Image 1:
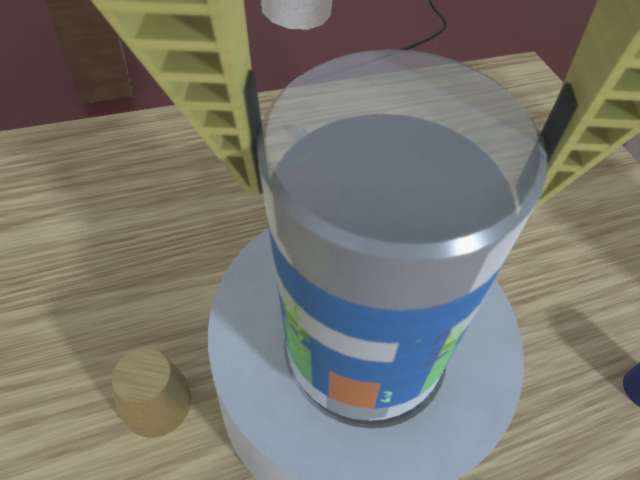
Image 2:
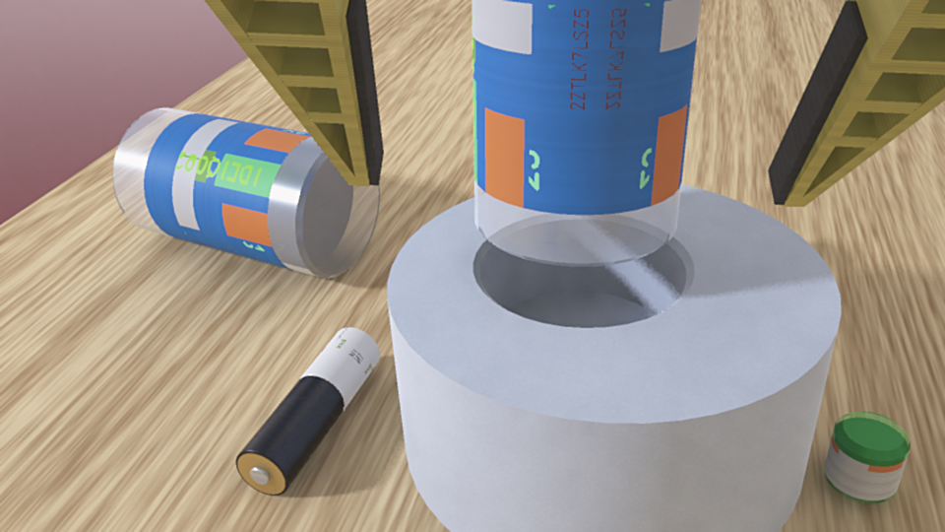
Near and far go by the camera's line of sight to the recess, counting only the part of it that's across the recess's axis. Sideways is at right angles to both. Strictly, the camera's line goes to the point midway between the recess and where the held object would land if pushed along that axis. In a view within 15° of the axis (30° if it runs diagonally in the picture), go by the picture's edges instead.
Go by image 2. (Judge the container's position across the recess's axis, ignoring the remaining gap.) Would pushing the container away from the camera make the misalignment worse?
Yes
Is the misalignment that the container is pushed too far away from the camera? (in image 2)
Yes
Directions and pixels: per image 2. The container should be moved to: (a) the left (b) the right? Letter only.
b
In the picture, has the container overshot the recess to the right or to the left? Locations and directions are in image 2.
It has overshot to the left.
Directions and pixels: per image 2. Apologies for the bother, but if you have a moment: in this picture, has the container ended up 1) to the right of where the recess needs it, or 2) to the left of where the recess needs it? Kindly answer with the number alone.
2
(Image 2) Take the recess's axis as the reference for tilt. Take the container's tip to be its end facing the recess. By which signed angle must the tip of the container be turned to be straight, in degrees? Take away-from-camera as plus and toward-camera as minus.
+5°
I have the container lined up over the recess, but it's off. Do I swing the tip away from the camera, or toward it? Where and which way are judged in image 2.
Away from the camera.
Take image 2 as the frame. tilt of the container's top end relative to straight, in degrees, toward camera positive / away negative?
-5°
